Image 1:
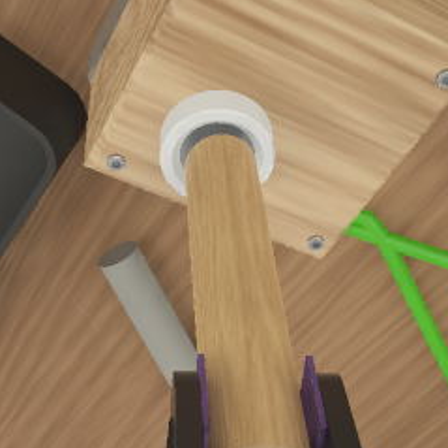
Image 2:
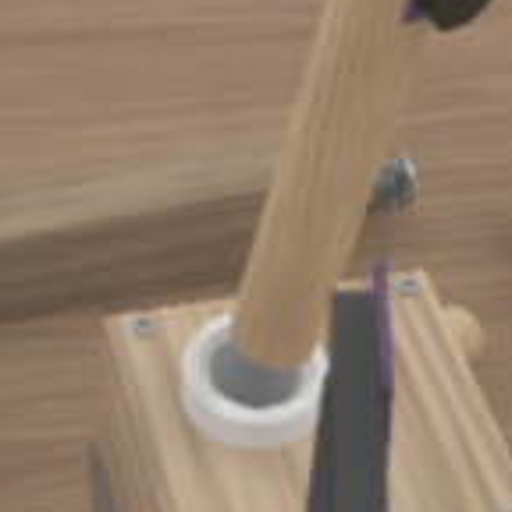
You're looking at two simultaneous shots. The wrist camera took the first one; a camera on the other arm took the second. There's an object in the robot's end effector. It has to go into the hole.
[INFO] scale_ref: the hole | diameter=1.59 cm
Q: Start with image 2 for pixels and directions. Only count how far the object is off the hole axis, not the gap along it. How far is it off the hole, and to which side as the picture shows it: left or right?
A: 1.9 mm to the right
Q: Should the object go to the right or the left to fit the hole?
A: It should go to the left.
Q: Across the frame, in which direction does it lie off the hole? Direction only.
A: right
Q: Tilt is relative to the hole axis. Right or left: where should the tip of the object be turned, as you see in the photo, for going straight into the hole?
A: right
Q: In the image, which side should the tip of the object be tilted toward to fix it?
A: Right
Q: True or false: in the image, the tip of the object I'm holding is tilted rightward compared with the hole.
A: False
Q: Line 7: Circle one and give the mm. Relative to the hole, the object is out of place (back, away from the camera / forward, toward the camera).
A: Back, away from the camera, 1.7 mm
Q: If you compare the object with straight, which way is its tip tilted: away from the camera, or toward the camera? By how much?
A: Toward the camera, 6 degrees
